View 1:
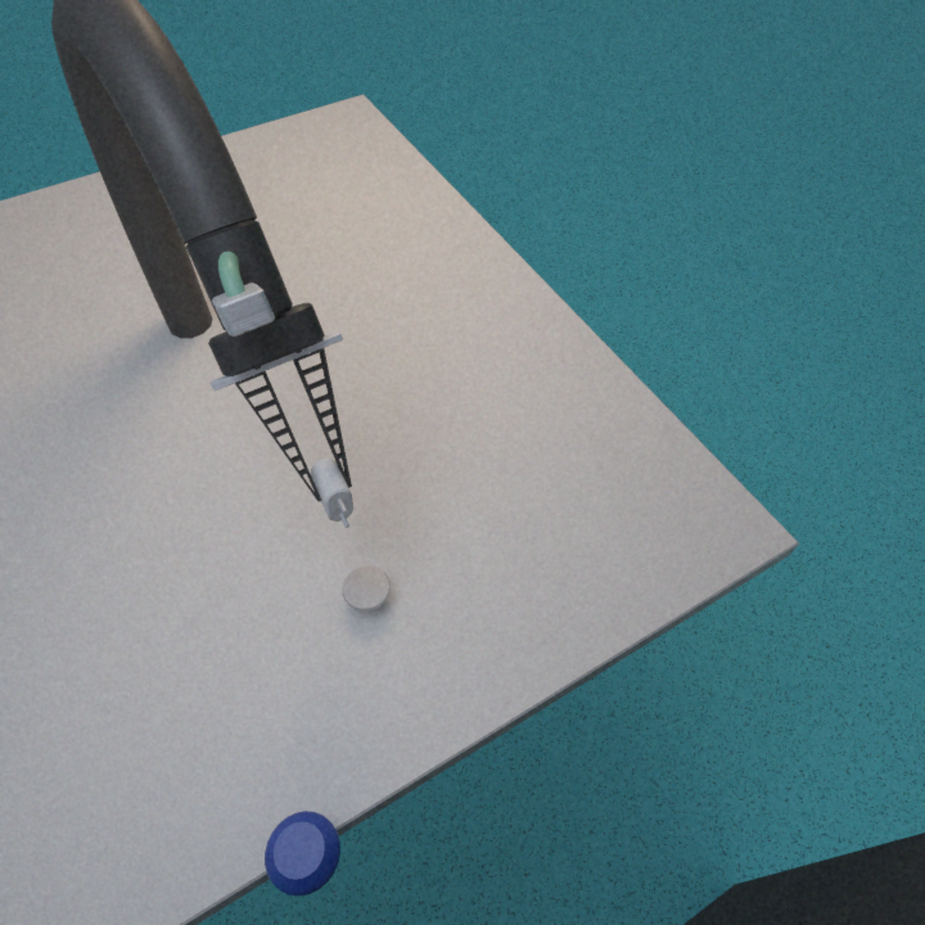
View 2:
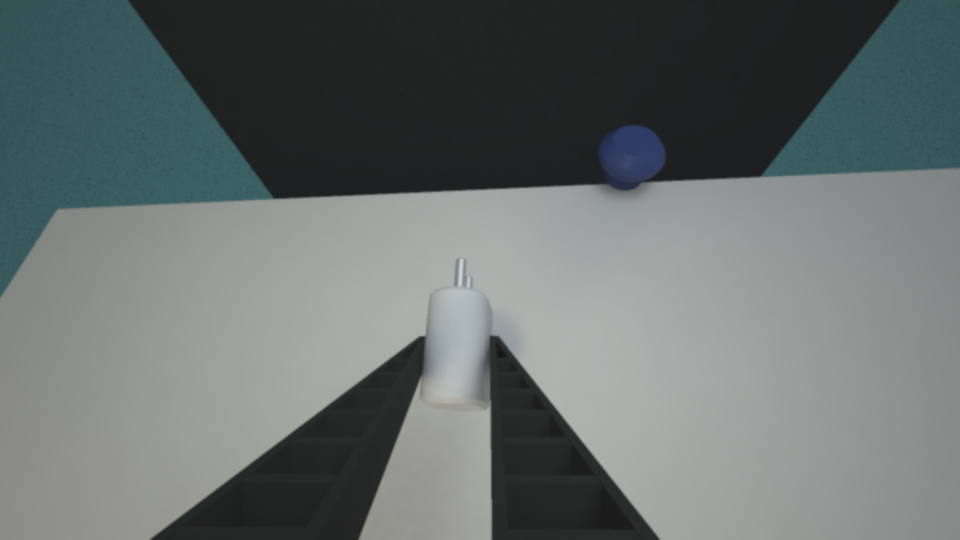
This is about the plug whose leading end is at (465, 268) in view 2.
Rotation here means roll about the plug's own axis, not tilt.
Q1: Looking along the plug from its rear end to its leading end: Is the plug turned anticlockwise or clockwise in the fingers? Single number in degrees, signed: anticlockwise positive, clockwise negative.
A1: 6
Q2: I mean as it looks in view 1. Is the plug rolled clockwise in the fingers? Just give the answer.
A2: Yes
